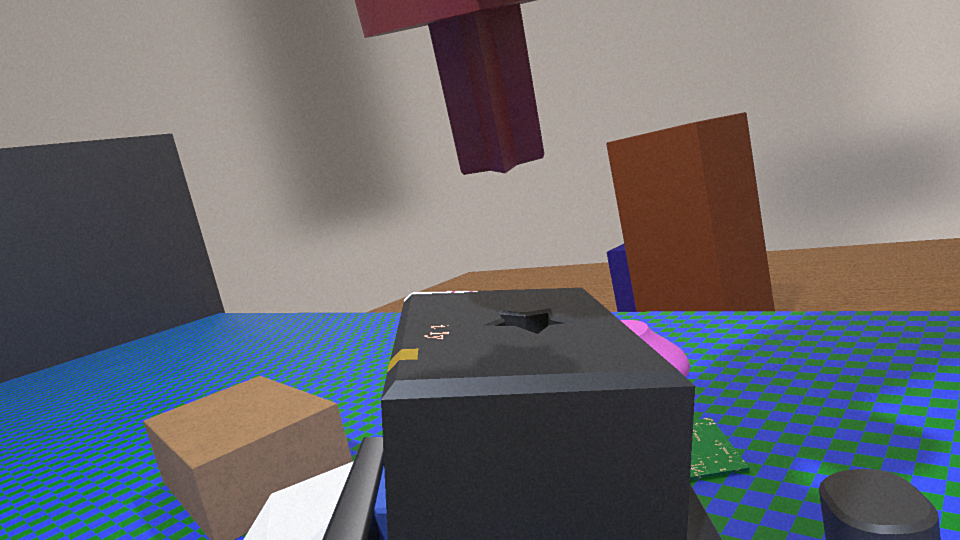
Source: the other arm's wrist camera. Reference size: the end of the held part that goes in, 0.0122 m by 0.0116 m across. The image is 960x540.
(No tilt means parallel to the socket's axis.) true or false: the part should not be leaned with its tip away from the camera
true
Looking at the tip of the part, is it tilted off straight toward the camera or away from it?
Away
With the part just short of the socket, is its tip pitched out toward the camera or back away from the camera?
Back away from the camera
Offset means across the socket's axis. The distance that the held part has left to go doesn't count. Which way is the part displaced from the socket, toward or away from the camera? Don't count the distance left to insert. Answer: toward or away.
toward
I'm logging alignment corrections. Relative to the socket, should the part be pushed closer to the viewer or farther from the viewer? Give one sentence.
It should be pushed farther from the viewer.
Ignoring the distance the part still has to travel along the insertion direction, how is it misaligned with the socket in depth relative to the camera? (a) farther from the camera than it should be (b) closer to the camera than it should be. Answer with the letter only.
b
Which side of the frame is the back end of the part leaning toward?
Left
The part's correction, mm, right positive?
3.9 mm
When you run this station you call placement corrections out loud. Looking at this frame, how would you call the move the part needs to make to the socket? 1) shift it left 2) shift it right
2
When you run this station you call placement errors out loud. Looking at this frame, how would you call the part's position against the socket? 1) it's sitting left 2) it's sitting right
1
